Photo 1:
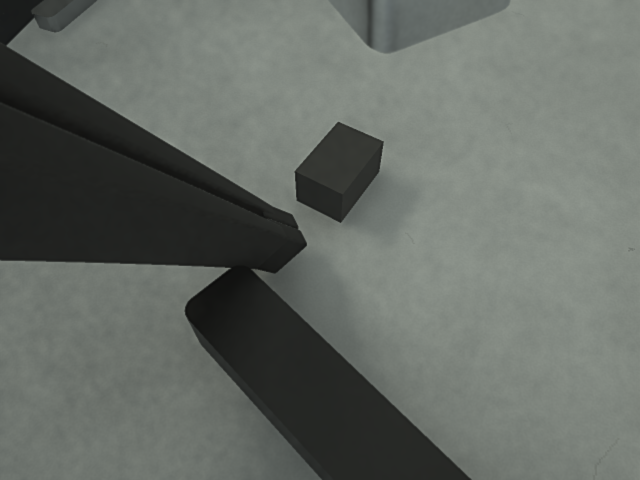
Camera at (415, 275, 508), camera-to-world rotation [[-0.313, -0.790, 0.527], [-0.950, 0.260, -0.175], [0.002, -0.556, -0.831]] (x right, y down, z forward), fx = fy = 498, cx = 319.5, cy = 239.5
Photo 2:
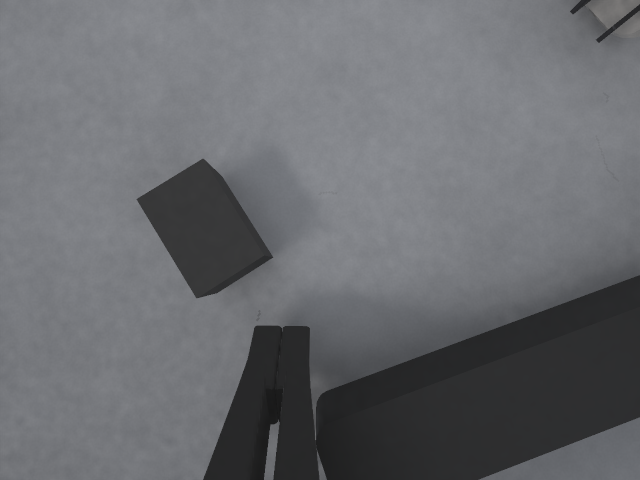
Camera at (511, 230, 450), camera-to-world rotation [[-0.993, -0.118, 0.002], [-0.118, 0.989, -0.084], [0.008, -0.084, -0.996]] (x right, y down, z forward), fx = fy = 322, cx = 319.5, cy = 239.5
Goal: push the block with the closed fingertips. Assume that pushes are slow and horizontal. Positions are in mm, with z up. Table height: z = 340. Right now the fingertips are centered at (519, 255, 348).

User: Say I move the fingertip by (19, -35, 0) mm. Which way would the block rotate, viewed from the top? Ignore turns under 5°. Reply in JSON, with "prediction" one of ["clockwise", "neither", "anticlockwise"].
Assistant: {"prediction": "anticlockwise"}

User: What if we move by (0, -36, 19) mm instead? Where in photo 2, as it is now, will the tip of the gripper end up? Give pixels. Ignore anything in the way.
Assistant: (293, 222)

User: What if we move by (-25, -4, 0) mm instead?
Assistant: (364, 341)

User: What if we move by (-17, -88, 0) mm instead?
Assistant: (369, 81)

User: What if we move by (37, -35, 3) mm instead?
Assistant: (176, 217)
